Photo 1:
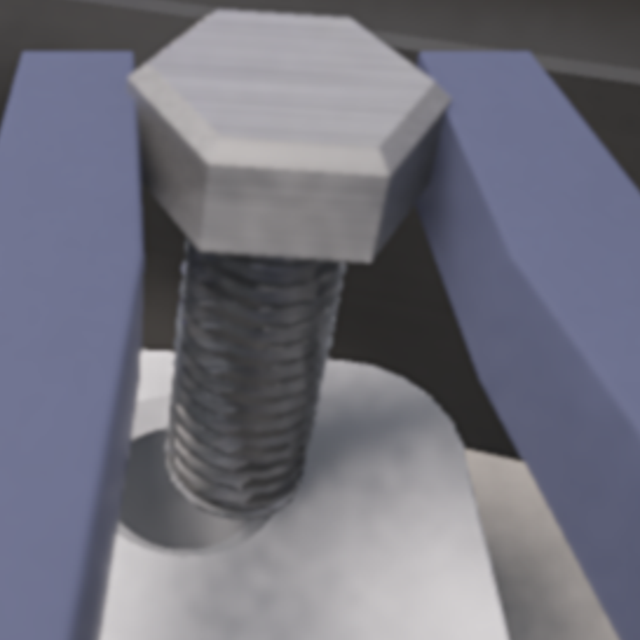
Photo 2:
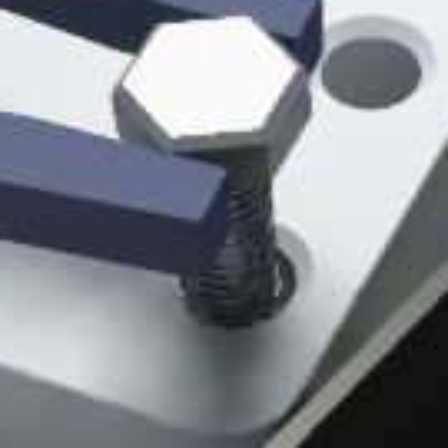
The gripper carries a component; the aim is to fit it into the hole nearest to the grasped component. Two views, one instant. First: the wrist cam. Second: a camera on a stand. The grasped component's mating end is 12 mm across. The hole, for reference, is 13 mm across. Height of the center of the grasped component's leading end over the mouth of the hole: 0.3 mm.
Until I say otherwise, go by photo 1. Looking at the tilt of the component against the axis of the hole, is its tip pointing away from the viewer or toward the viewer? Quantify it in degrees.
0°

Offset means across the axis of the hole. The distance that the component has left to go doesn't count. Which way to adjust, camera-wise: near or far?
Near.

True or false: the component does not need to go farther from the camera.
True

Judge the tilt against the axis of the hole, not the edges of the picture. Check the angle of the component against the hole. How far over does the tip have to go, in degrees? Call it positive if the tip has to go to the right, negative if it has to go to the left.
+2°

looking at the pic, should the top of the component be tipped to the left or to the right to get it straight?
left
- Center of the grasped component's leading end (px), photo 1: [233, 465]
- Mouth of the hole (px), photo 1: [181, 470]
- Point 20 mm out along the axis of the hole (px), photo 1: [192, 294]
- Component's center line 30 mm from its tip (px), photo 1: [275, 182]
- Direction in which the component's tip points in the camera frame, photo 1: [-0.03, 0.83, 0.56]
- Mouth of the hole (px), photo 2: [242, 269]
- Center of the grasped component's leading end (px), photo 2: [230, 294]
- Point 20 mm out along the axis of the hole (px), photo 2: [234, 158]
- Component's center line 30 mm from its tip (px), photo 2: [214, 130]
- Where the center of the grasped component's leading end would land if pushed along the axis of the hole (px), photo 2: [230, 296]
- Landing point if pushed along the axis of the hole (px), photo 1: [233, 468]

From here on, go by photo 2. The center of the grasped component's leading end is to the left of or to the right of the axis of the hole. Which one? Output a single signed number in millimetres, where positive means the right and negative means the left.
-2
